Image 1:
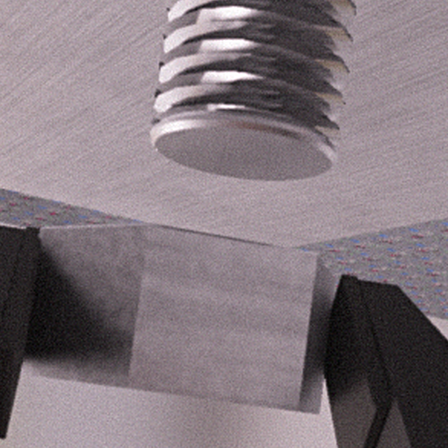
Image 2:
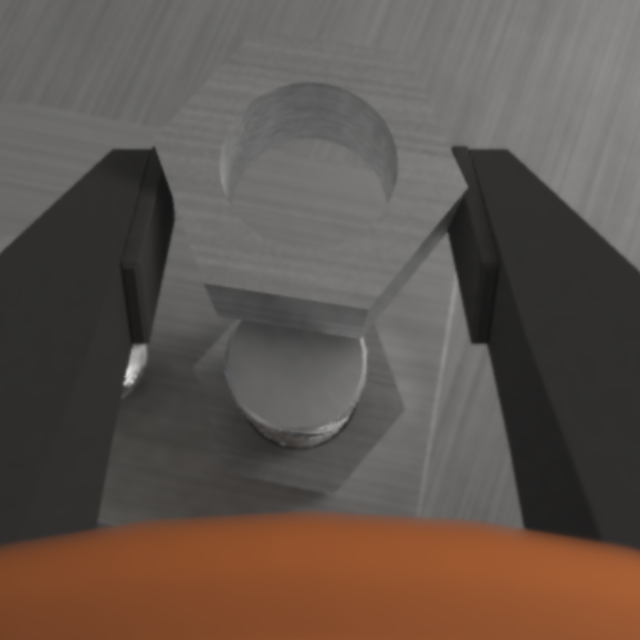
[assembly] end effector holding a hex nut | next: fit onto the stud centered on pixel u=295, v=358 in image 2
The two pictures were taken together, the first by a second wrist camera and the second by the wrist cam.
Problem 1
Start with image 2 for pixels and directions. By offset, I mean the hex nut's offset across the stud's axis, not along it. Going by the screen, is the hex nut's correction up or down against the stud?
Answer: The correction is down on the screen.
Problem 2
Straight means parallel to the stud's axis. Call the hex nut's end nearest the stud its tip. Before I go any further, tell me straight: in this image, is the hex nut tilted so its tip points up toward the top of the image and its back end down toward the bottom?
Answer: No
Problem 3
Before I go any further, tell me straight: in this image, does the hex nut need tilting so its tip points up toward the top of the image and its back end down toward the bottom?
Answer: Yes
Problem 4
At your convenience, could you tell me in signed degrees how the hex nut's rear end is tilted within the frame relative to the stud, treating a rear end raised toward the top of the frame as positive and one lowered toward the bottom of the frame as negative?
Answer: +2°
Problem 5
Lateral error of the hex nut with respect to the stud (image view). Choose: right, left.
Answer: Right
